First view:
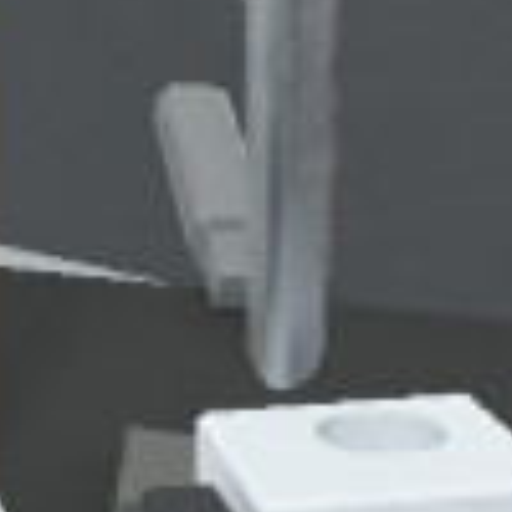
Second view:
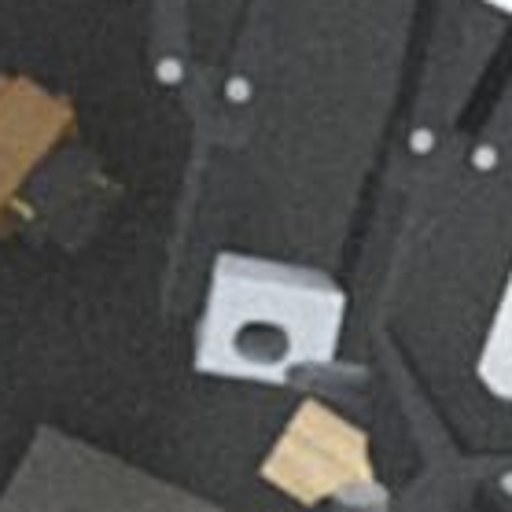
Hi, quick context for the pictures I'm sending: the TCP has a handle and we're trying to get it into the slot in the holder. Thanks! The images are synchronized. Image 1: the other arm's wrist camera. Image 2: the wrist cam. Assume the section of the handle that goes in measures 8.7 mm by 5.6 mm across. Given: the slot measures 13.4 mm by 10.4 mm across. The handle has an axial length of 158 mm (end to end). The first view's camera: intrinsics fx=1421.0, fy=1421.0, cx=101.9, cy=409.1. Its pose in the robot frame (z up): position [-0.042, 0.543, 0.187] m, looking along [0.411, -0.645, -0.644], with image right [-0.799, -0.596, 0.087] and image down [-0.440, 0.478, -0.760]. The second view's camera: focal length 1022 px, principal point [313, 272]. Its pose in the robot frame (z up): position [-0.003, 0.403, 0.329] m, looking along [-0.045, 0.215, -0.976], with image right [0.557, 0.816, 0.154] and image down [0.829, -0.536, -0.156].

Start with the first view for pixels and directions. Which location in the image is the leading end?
[288, 376]
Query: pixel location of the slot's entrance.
[381, 431]
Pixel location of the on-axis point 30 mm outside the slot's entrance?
[406, 133]
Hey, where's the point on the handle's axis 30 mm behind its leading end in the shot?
[291, 99]
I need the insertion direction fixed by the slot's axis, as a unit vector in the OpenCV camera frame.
[0.00, 0.92, 0.38]
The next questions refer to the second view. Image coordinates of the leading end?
[297, 372]
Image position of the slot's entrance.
[261, 342]
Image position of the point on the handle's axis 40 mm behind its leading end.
[353, 383]
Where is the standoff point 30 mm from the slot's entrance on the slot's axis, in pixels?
[273, 377]
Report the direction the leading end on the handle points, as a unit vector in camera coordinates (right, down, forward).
[-0.28, 0.04, 0.96]
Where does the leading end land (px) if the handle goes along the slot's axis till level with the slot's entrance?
[294, 366]
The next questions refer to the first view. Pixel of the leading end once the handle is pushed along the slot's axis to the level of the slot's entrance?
[286, 421]
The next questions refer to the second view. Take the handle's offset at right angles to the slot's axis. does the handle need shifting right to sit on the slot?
no
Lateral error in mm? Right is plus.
8 mm
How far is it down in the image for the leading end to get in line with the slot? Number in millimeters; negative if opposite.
-6
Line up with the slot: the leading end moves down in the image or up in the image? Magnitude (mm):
Up, 6 mm
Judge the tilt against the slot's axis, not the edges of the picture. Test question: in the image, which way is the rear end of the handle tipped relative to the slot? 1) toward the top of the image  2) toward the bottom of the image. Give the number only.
1
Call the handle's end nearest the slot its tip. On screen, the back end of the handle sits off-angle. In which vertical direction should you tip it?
Down
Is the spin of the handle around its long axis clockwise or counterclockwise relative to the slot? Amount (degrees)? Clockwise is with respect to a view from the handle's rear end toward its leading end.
Counterclockwise, 22°
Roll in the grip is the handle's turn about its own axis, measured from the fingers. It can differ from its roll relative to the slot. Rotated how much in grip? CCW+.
+12°
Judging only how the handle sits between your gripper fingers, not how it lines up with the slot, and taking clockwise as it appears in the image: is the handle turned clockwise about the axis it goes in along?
No
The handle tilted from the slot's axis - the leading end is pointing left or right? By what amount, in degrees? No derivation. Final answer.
Left, 9°
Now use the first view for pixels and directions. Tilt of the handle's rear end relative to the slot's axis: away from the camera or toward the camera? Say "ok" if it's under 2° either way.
Toward
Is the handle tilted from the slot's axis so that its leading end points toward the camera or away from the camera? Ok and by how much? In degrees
Away, 15°
